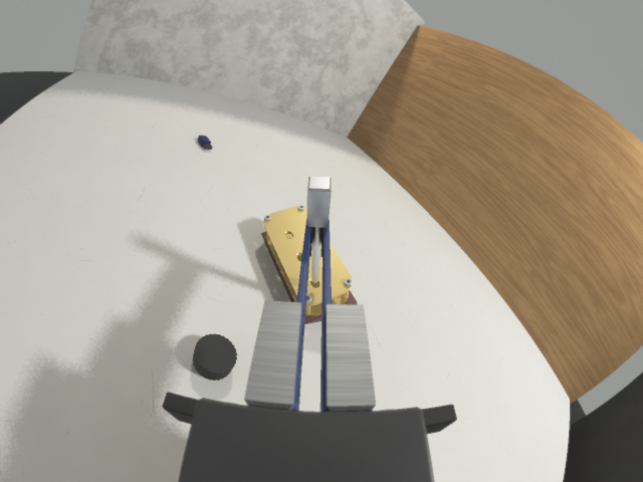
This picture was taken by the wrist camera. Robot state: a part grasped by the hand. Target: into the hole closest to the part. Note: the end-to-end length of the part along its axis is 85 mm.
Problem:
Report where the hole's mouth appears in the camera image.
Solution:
(314, 282)

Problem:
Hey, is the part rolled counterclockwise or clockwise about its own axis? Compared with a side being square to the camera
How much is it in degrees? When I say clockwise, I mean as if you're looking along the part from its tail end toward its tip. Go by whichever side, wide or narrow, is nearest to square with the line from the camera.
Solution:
0 degrees

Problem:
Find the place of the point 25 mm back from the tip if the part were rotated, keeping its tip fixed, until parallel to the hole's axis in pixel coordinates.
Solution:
(316, 257)

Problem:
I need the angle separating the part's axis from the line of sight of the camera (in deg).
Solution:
32

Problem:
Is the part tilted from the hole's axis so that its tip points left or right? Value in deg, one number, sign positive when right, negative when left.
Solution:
0

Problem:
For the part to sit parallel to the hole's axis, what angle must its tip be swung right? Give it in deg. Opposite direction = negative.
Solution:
0

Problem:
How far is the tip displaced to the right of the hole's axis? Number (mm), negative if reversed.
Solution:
0

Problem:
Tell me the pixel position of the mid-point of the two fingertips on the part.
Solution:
(317, 229)

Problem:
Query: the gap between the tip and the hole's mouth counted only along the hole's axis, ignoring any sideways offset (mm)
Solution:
8

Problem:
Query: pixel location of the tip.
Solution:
(315, 278)

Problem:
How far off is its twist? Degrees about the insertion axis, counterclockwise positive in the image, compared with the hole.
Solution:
-27

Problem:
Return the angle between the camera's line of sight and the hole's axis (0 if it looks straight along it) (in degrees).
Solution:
31

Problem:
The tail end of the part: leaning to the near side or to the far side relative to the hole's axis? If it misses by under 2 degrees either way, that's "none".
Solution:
none

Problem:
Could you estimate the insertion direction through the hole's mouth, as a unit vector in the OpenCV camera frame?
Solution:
[-0.04, 0.64, 0.76]
